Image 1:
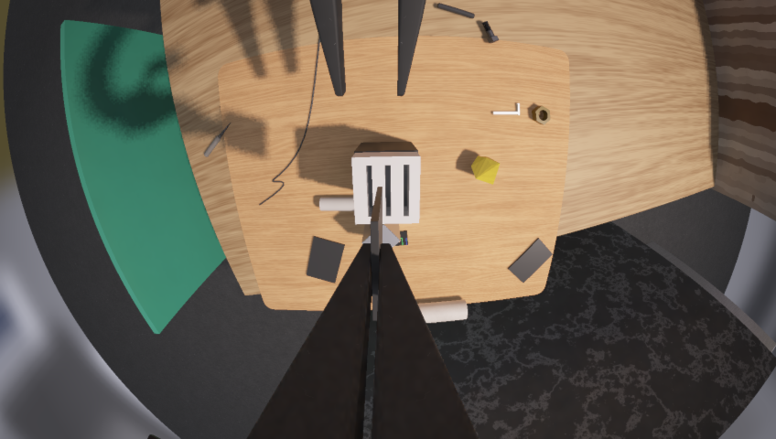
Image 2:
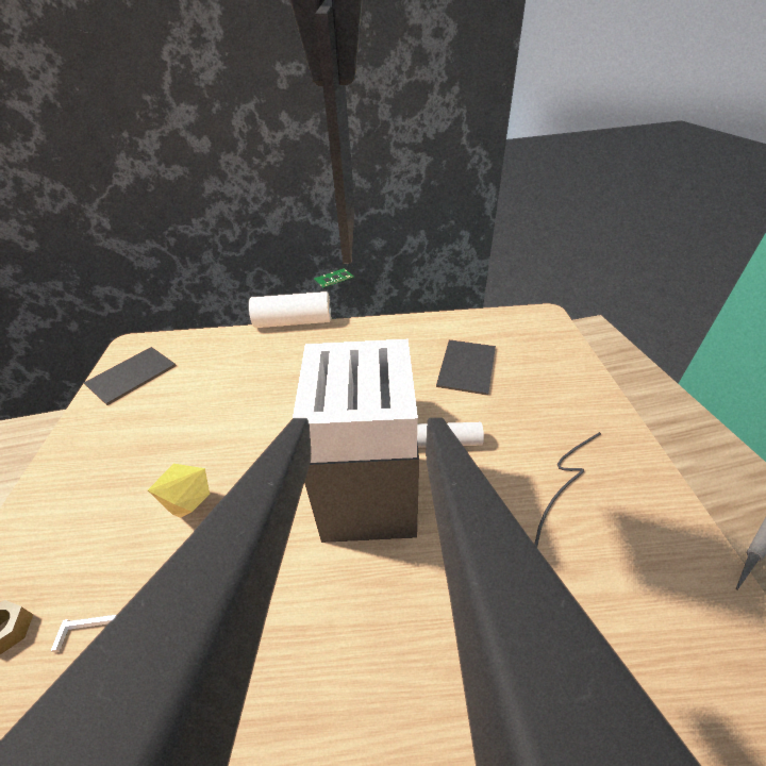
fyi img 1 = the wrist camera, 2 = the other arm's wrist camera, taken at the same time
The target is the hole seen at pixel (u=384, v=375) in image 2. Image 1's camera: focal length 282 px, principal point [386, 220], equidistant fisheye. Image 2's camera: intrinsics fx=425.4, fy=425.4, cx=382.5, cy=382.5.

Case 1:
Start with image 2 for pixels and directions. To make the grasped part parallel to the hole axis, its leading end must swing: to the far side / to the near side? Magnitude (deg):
near side, 4°
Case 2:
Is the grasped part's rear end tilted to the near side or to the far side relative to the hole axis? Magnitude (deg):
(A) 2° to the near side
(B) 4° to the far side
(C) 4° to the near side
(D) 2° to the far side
C
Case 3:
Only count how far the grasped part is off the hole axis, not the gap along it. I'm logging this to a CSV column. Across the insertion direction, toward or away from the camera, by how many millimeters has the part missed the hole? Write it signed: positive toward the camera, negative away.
2.3
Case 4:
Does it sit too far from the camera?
No.
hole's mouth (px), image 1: [369, 191]
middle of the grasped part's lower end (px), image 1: [380, 222]
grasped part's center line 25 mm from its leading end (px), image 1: [379, 234]
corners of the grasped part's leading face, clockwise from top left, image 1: [377, 186], [382, 186], [382, 255], [378, 255]
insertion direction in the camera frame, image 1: [0.00, -0.37, 0.93]
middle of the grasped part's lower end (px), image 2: [349, 233]
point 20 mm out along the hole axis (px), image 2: [382, 349]
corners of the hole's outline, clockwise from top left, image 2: [378, 348], [387, 347], [391, 408], [380, 408]
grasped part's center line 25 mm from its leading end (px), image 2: [344, 175]
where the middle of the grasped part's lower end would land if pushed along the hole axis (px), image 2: [363, 379]
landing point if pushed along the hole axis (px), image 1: [382, 188]
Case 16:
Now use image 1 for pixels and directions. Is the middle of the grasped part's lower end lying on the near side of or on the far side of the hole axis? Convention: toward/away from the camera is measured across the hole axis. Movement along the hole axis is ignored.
near side
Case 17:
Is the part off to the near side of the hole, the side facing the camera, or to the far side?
near
